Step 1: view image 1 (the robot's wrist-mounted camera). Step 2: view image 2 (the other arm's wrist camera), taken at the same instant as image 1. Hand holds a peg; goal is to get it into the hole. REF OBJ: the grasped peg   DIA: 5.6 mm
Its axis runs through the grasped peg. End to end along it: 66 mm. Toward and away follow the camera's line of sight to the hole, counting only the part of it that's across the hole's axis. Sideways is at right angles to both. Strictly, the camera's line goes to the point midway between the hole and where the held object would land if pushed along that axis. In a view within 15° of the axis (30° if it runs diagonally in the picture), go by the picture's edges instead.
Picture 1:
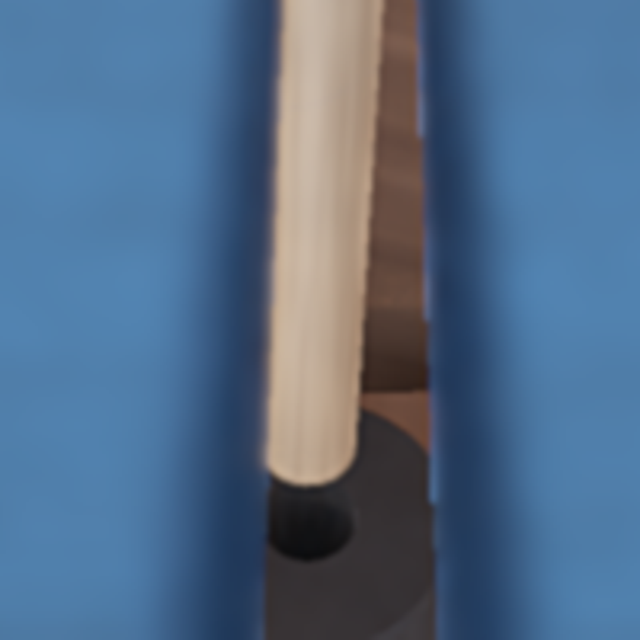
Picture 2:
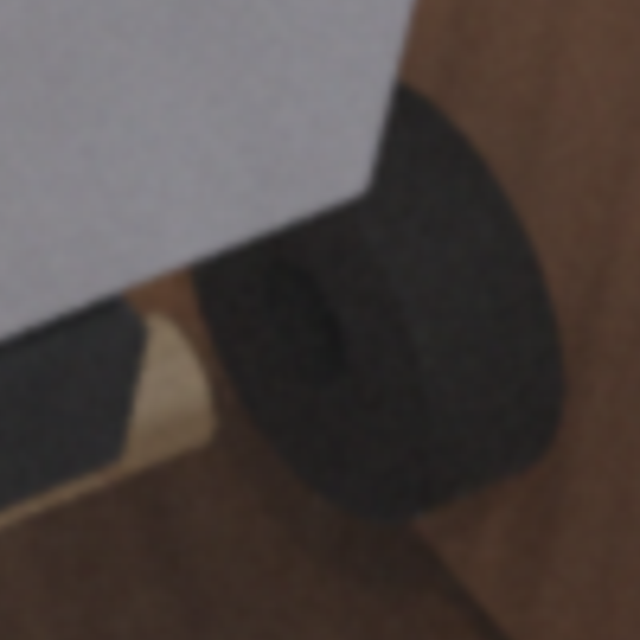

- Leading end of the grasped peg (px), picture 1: (307, 444)
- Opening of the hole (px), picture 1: (308, 518)
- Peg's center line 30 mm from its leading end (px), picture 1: (328, 22)
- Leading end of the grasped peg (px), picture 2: (176, 378)
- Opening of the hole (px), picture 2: (303, 324)
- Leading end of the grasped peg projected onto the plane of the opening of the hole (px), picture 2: (303, 324)
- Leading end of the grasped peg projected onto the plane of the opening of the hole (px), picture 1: (308, 518)

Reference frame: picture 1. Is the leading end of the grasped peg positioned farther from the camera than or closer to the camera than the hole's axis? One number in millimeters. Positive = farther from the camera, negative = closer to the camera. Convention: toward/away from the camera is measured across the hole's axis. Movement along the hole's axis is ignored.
0.0

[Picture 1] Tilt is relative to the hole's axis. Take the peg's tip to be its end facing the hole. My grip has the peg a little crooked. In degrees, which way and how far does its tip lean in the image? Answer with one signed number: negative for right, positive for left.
2.7°

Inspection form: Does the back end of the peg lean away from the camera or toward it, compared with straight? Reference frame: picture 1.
The back end leans 2.5° away from the camera.

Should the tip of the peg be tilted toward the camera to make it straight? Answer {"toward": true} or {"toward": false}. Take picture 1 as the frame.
{"toward": false}
